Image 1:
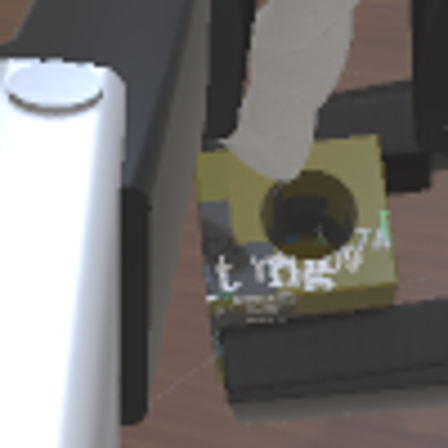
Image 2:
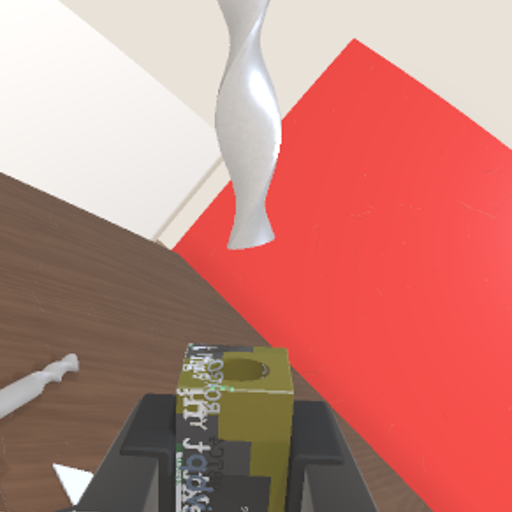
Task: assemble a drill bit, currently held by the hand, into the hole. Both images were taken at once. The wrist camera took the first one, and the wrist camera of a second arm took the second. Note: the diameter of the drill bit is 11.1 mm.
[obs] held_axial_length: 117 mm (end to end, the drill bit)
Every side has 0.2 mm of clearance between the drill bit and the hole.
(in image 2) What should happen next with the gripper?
Swing the drill bit's rear end 3 degrees right and 5 degrees away from the camera, pivoting on its leading end. Shift the drill bit 1 mm left and 6 mm toward the camera. Then push it straight in.
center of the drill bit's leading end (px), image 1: [257, 146]
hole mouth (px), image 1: [309, 214]
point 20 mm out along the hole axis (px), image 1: [312, 158]
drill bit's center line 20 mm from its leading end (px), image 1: [275, 85]
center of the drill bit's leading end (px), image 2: [251, 242]
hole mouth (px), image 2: [237, 369]
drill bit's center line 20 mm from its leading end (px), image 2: [248, 127]
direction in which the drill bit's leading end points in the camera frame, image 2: [0.05, 0.91, 0.42]
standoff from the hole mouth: 21 mm
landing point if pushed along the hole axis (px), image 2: [246, 358]
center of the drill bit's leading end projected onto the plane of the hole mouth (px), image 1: [259, 207]
